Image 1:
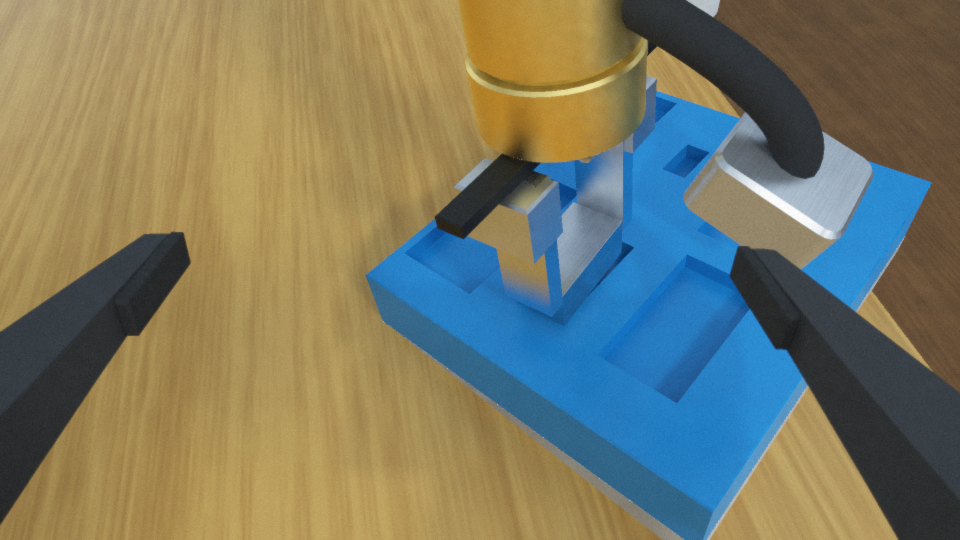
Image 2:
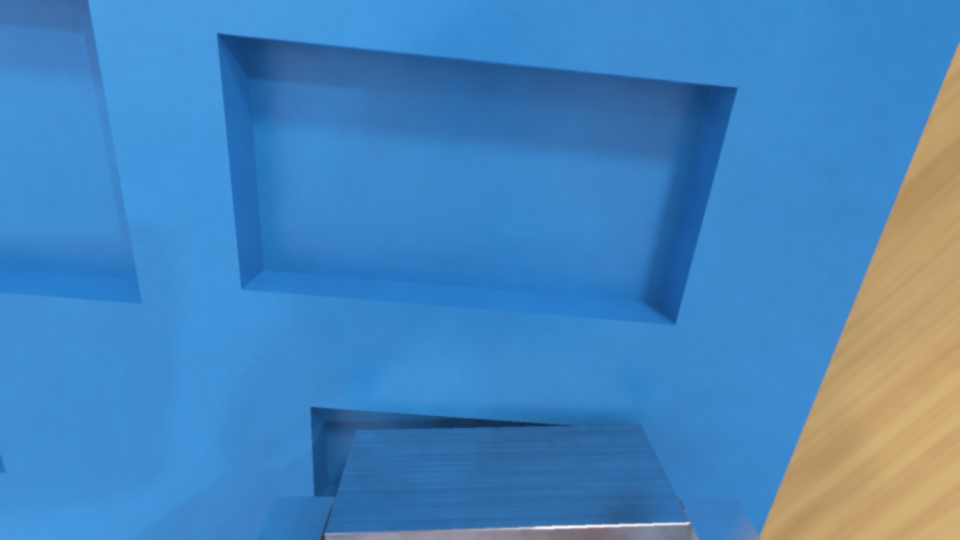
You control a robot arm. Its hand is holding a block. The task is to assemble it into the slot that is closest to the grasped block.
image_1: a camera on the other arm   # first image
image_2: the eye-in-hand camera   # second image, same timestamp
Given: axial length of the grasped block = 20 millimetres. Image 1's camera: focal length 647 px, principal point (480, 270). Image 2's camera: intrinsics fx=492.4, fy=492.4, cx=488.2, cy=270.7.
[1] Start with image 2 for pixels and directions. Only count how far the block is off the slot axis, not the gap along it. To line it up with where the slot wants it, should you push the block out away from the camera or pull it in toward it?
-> Push out

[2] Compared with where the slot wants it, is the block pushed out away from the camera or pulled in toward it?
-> Pulled in

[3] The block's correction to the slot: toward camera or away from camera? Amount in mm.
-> Away from camera, 1 mm.

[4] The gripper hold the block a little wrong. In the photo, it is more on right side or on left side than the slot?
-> Right side

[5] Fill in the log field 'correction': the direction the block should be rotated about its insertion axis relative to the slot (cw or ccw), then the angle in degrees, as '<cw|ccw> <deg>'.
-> cw 5

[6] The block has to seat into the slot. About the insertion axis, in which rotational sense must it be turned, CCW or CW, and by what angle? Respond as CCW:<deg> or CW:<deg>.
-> CW:5

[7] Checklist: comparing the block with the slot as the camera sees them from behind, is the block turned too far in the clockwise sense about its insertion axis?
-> No

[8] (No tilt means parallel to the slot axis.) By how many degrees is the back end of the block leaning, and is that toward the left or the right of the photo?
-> 2°, toward the right.

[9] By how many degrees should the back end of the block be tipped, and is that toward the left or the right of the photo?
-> 2°, toward the left.

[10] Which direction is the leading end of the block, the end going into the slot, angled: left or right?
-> left
